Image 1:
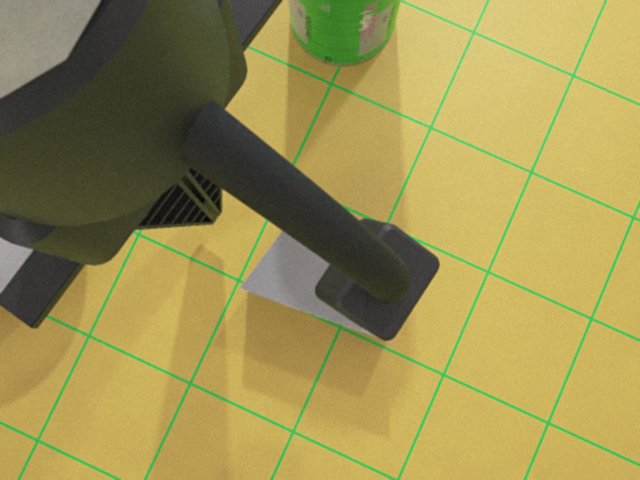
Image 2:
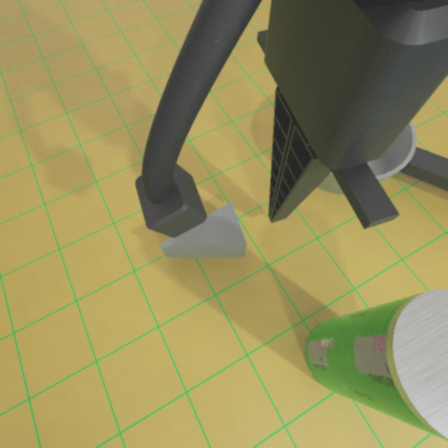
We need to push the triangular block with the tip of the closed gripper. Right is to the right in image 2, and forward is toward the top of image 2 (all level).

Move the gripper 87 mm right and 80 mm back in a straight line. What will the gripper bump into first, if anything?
The can
